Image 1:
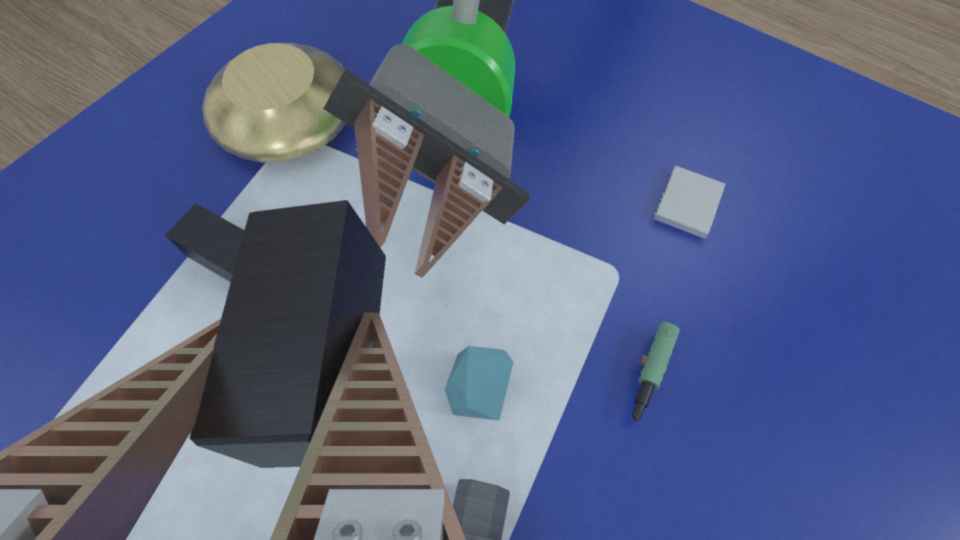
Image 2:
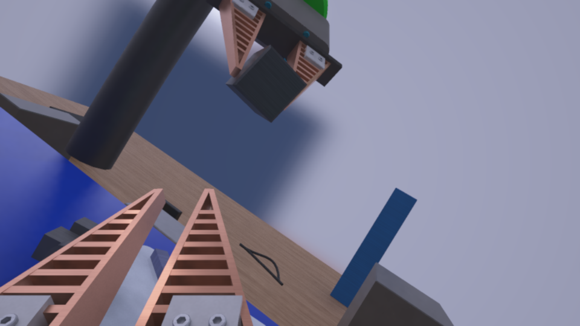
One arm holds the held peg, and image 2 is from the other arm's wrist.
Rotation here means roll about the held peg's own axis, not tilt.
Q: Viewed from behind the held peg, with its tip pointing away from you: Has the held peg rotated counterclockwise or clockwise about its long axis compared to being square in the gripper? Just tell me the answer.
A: counterclockwise

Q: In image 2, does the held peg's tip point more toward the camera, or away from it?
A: toward
